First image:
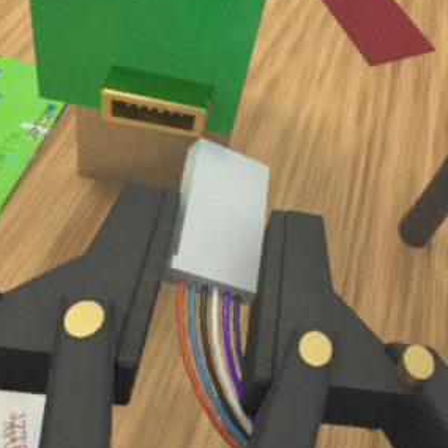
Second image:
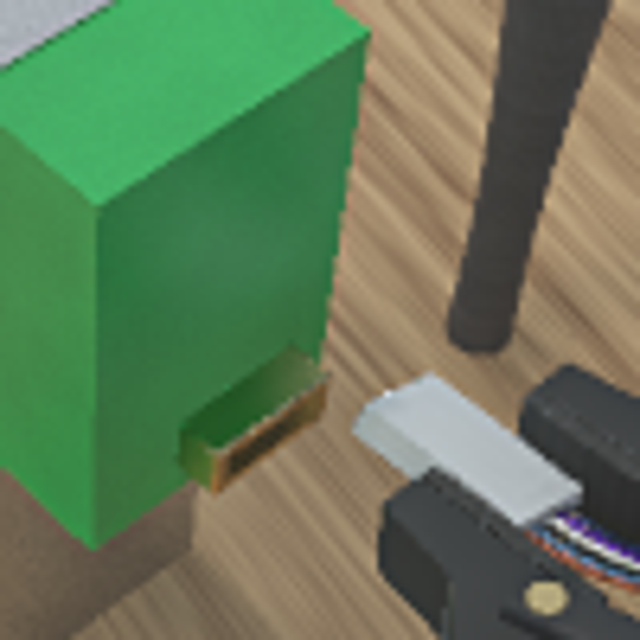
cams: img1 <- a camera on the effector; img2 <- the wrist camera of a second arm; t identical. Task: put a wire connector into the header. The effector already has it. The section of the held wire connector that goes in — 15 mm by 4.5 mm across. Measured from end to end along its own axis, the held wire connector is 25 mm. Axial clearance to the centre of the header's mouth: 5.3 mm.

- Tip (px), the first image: (229, 156)
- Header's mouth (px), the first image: (153, 115)
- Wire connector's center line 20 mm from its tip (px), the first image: (215, 257)
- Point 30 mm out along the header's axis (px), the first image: (101, 267)
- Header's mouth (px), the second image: (272, 436)
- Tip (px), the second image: (391, 401)
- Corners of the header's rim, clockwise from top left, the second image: (228, 457), (319, 391), (315, 416), (225, 481)
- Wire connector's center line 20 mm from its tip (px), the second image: (514, 496)
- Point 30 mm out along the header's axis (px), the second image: (449, 591)
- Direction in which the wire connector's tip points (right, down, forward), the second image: [-0.69, -0.60, 0.40]
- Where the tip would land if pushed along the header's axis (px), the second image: (362, 376)
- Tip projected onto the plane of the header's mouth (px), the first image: (234, 135)
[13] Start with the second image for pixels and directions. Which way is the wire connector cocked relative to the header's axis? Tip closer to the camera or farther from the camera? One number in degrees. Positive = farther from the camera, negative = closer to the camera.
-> -1.3
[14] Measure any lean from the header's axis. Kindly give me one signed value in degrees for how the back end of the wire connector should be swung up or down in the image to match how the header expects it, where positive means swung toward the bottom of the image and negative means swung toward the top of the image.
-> +2.1°
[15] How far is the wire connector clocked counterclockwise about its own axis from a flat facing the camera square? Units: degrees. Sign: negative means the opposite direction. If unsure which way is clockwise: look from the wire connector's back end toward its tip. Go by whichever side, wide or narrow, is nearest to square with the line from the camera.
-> 33.0
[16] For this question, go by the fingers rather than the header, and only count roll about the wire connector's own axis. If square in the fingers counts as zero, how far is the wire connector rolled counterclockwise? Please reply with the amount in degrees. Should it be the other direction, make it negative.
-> -23.4
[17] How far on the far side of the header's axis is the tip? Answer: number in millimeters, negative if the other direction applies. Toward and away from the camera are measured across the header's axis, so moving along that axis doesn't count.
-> 9
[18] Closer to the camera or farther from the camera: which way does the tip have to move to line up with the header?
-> Closer
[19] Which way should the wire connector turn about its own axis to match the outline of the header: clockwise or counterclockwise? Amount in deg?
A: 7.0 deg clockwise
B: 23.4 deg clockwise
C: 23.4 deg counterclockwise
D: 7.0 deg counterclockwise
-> C
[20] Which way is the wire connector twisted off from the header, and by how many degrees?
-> Clockwise, 23.4°
